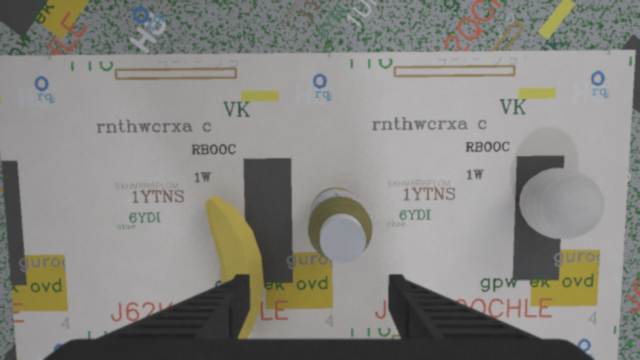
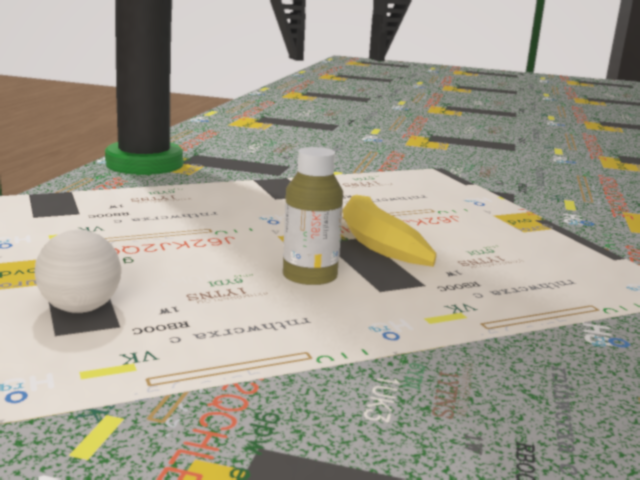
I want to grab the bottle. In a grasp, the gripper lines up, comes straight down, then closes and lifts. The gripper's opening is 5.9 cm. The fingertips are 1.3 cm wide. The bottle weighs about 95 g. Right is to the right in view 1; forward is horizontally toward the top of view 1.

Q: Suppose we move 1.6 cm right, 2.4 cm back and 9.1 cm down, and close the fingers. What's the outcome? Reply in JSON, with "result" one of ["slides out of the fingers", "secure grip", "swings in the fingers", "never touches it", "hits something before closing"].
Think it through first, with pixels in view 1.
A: Open fingertips: (300, 275) and (387, 275)
Their height above the table: 7.8 cm
Way in: clear.
Between the pads: nothing. They close 0.6 cm to the side of it.
Answer: {"result": "never touches it"}

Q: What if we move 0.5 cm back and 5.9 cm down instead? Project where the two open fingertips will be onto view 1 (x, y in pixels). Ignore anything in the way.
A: (268, 262) and (369, 262)

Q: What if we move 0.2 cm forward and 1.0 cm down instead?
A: (254, 279) and (383, 279)

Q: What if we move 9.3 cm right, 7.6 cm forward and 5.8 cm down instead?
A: (431, 122) and (535, 122)

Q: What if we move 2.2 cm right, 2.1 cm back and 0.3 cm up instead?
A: (301, 342) and (439, 342)
